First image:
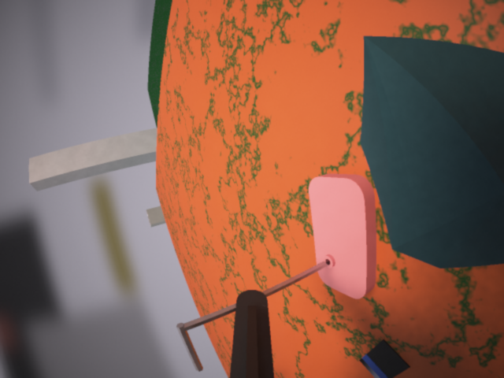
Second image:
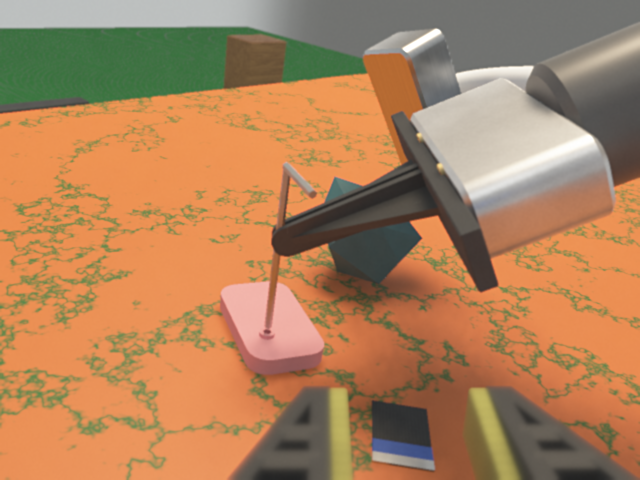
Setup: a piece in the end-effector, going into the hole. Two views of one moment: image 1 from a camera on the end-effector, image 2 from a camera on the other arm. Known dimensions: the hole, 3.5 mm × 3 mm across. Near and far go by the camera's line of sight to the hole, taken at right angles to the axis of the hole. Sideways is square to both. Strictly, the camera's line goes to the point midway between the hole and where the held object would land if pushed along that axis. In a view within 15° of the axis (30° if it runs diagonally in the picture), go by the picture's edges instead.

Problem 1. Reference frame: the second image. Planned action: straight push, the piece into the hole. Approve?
Yes. It's lined up and straight, so push it straight in.
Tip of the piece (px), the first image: (324, 263)
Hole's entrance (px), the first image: (327, 261)
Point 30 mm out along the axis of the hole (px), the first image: (274, 289)
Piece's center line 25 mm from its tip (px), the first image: (280, 286)
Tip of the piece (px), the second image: (267, 327)
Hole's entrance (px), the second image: (267, 331)
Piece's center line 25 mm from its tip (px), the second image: (274, 273)
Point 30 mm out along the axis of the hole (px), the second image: (275, 266)
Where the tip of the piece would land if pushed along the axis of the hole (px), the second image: (267, 331)
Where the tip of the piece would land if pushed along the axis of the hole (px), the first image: (327, 262)
